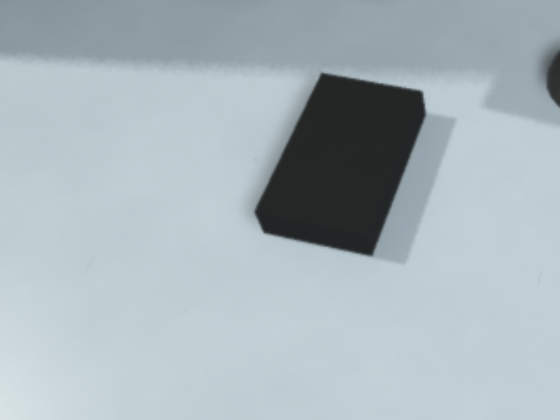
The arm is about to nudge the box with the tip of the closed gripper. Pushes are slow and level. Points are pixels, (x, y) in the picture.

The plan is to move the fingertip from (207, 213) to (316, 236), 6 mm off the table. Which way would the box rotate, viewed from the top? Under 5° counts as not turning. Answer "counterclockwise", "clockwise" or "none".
counterclockwise
